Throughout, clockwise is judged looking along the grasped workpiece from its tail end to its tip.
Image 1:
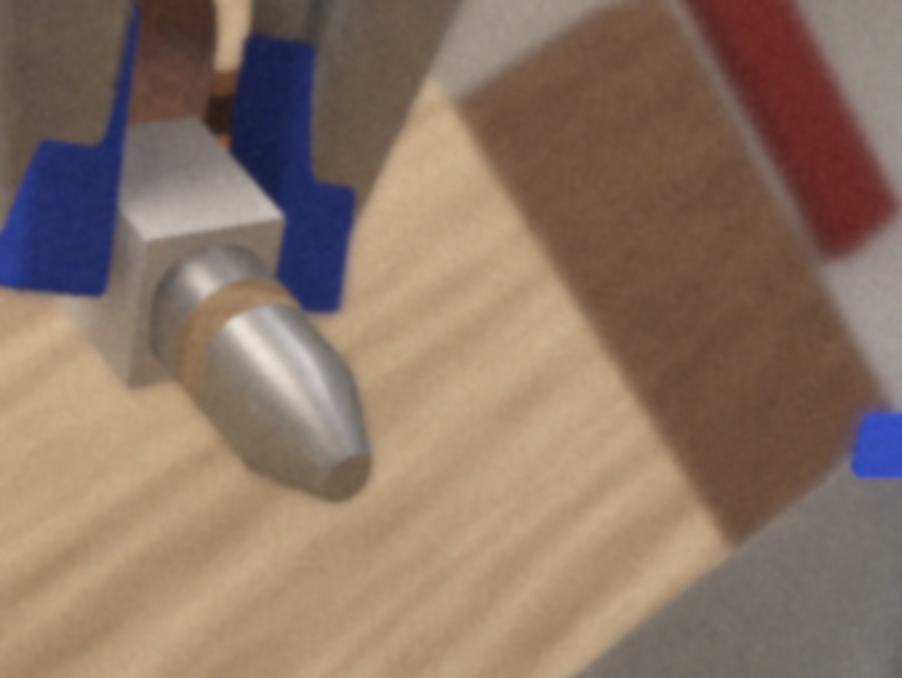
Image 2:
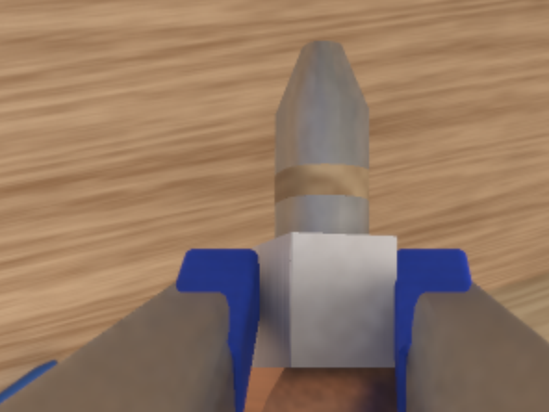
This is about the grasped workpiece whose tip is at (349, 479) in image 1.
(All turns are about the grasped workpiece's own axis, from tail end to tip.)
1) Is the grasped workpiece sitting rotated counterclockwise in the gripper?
No

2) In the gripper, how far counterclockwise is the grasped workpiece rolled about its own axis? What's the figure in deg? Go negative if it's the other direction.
-19
